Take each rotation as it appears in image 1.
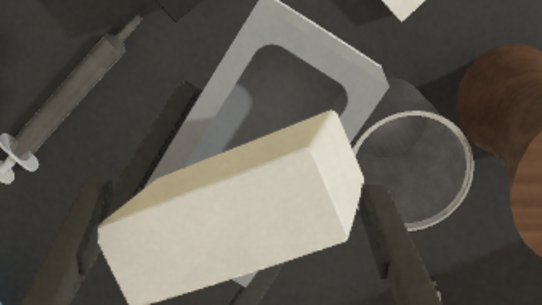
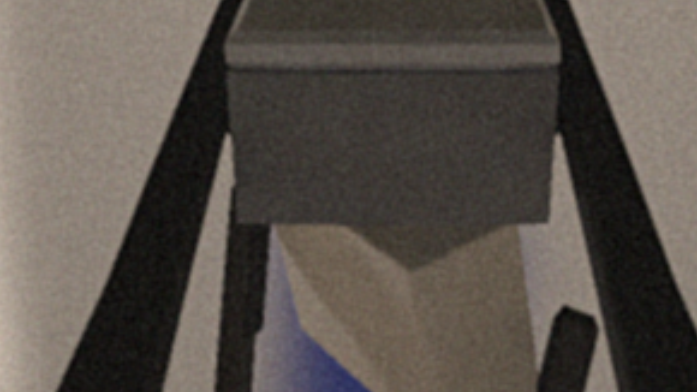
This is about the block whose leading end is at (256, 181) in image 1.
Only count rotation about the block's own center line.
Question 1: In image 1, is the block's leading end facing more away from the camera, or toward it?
Away
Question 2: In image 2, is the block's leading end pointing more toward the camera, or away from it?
Toward
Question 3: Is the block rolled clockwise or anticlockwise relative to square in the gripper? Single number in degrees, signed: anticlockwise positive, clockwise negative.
25
